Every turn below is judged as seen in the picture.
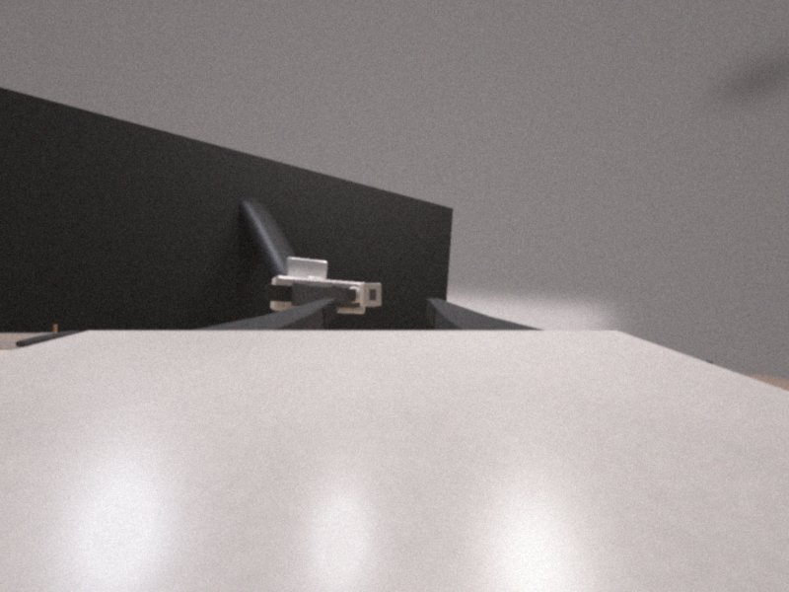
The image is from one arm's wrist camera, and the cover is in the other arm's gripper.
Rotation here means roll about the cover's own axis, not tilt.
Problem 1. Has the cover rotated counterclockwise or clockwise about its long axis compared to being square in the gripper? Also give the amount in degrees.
Counterclockwise, 4 degrees
